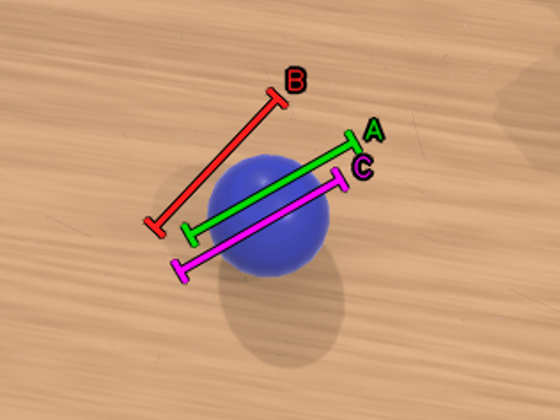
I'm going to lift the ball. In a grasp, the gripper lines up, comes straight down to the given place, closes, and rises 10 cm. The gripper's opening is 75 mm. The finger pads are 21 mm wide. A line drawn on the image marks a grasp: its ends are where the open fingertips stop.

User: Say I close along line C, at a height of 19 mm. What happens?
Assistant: It's held firmly, and lifts cleanly.
